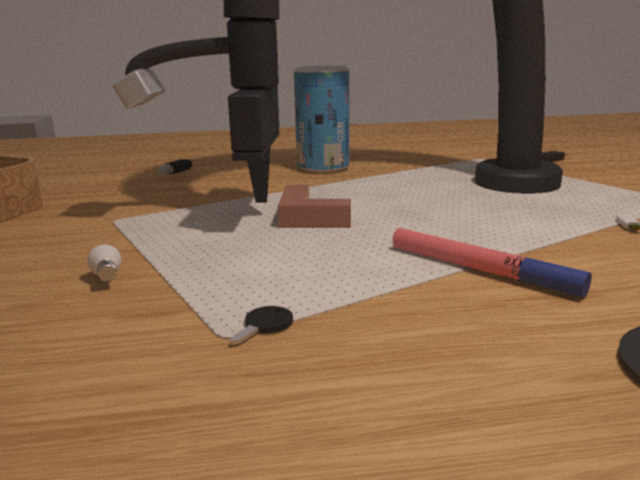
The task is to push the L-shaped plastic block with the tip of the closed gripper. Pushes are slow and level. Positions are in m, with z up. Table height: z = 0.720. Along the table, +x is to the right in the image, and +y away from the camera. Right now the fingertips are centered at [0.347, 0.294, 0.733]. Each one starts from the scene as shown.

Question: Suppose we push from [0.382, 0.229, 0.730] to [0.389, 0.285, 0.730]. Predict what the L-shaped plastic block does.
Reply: It slides along with almost no turn.

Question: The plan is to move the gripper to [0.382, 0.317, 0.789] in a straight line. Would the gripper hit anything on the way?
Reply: No

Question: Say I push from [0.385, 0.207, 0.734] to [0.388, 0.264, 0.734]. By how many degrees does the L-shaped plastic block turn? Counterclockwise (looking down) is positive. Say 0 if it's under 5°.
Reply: 0

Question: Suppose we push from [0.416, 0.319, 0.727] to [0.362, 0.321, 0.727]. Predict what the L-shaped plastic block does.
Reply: It slides, and turns counterclockwise by about 35° (seen from above).

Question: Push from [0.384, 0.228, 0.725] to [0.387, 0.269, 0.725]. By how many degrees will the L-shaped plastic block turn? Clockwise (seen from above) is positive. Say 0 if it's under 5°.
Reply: 0

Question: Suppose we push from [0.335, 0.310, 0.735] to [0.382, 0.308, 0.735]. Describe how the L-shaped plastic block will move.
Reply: It slides, and turns clockwise by about 20° (seen from above).
